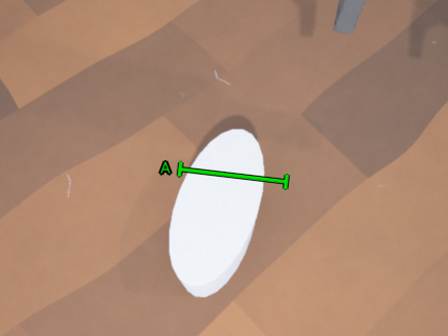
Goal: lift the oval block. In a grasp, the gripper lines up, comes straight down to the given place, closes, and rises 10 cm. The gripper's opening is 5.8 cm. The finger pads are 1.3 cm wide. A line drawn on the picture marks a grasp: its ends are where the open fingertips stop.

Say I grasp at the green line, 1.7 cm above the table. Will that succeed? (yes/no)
yes
